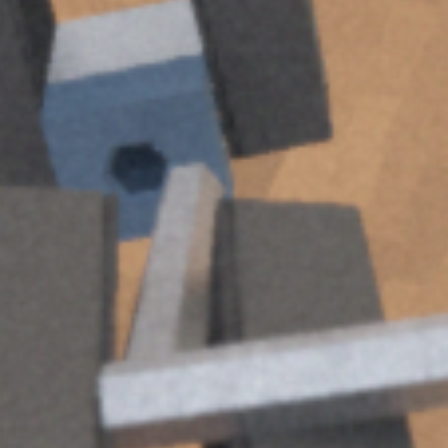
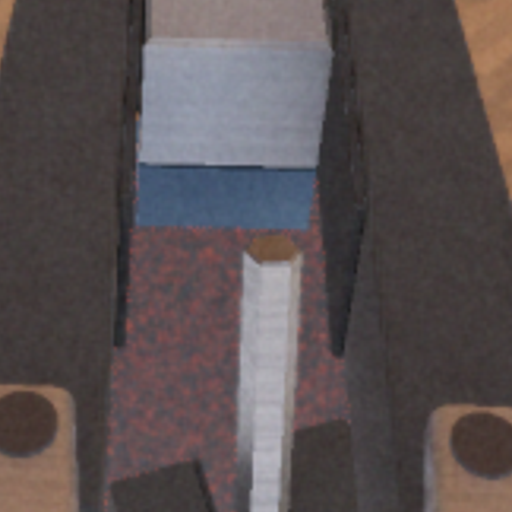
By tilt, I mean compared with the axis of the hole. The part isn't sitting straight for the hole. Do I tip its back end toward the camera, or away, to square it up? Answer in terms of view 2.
Away
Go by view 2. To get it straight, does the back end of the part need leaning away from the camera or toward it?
Away from the camera
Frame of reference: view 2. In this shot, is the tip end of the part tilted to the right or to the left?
It's tilted to the left.
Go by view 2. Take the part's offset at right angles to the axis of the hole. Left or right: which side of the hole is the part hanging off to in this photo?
right
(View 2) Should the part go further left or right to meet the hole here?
left
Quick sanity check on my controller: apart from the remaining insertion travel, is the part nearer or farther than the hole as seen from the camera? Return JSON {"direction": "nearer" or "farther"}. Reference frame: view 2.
{"direction": "nearer"}
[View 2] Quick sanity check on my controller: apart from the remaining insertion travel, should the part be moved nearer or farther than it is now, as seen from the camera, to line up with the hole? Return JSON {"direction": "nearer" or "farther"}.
{"direction": "farther"}
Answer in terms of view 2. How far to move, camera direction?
1 mm away from the camera.
